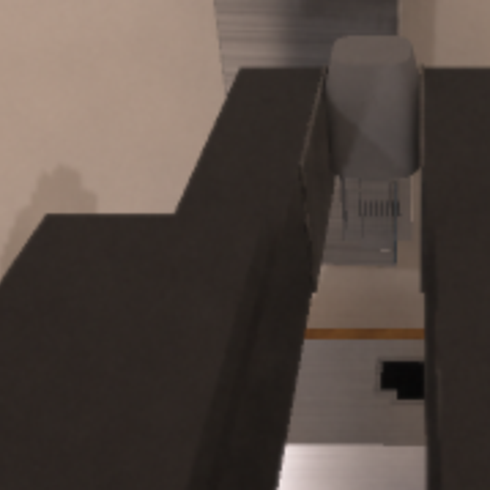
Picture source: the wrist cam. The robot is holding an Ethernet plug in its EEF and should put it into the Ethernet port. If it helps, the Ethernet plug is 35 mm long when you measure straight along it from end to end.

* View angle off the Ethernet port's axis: 40°
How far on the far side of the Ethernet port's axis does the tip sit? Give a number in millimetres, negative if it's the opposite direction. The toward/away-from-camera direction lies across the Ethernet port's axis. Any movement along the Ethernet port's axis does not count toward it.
+3.7
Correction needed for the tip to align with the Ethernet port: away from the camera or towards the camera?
Towards
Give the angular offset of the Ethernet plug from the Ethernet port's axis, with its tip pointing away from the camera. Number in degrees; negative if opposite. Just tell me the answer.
0
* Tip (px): x=378, y=230
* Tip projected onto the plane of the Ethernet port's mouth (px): x=383, y=362
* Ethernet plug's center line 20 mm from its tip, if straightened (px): x=375, y=134
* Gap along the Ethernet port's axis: 34.1 mm
